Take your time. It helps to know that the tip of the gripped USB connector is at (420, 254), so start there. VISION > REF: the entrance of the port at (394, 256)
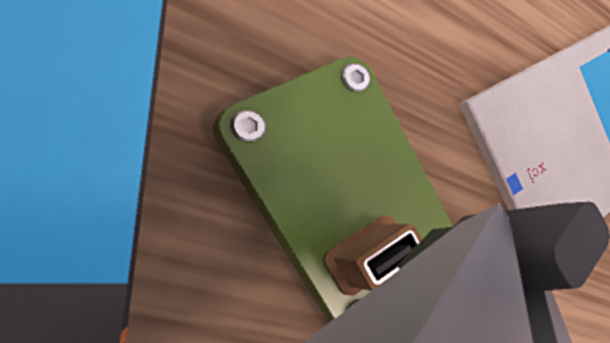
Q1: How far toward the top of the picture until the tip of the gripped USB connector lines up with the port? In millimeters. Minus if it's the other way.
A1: -0.8
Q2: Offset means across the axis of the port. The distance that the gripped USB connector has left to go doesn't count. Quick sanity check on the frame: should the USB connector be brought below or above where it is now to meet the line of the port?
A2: Below
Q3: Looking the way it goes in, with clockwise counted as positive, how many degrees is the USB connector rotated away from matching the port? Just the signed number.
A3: -8
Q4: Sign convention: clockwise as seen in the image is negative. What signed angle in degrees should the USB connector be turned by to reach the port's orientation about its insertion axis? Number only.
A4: -8
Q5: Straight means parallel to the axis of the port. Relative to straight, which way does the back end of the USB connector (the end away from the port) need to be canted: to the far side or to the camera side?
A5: Camera side
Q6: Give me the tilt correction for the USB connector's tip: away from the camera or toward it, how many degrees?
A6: Away from the camera, 8°
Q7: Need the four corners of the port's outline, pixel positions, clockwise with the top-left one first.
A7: (365, 262), (410, 231), (421, 250), (376, 282)
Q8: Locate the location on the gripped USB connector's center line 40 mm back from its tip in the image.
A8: (567, 244)
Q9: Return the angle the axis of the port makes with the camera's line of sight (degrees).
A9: 26 deg
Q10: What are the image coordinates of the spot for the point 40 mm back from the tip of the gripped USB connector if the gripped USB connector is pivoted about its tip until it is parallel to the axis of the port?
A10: (544, 262)
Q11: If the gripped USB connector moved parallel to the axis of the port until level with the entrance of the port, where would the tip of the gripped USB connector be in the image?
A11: (393, 253)
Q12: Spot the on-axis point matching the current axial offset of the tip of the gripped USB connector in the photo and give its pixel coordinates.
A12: (421, 258)
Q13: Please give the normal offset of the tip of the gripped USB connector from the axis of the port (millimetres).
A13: 0.8 mm
